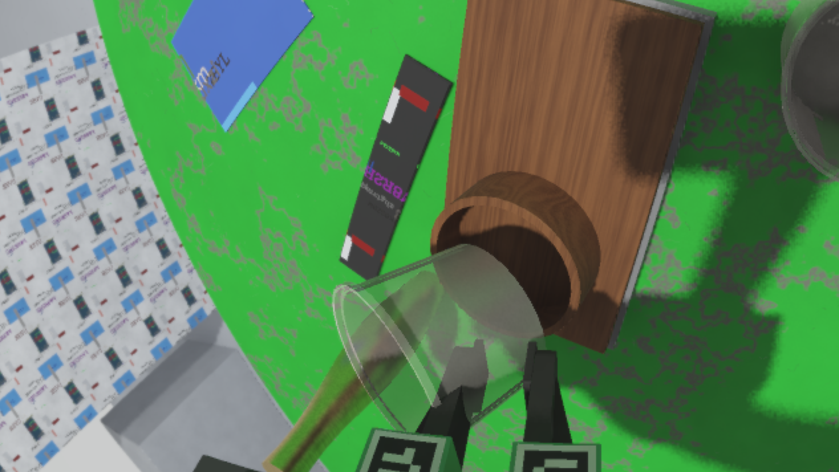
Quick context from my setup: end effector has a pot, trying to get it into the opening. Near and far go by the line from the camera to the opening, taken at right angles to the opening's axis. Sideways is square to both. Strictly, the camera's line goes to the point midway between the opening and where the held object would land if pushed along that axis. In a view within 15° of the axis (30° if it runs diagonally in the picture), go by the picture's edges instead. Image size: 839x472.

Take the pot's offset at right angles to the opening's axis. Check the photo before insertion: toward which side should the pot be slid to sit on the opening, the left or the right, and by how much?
The left, 5.7 mm
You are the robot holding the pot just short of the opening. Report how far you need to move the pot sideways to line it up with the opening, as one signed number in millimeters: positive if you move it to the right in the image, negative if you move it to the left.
-5.7 mm
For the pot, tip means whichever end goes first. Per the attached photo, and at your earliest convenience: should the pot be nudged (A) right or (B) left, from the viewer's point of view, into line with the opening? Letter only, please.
B
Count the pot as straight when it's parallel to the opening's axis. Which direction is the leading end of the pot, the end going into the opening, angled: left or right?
right
